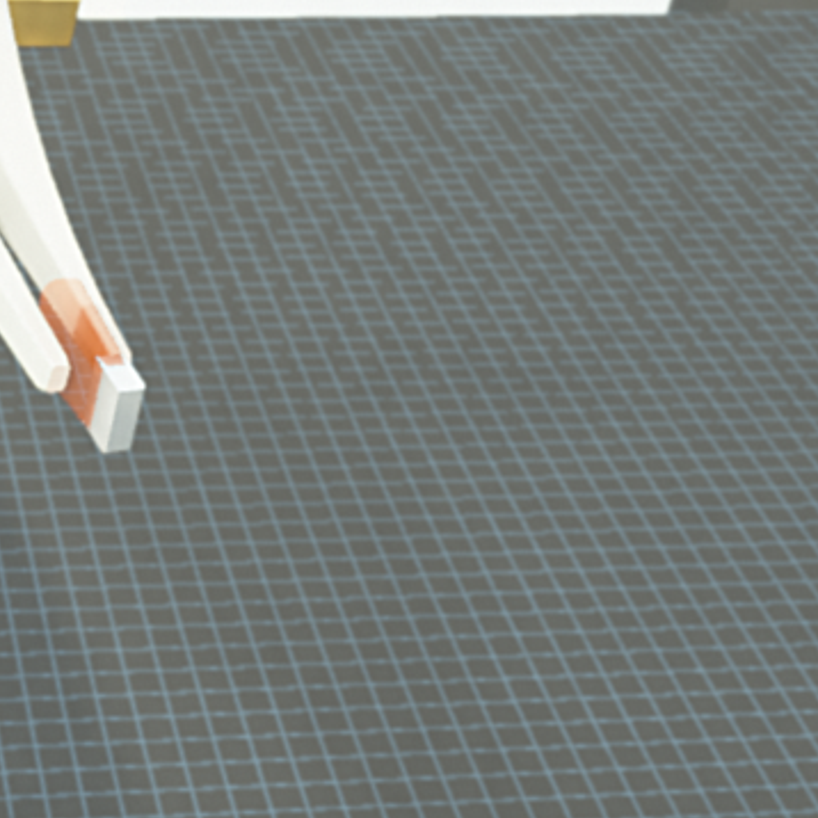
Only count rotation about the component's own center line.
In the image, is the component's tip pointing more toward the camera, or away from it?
toward
